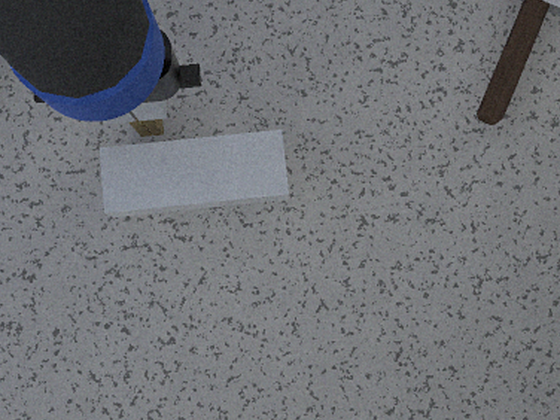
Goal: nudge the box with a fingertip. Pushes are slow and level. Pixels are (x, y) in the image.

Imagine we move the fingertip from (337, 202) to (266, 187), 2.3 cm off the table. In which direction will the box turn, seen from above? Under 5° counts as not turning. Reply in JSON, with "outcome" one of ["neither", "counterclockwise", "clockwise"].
{"outcome": "neither"}

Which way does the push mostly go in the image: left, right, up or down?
left
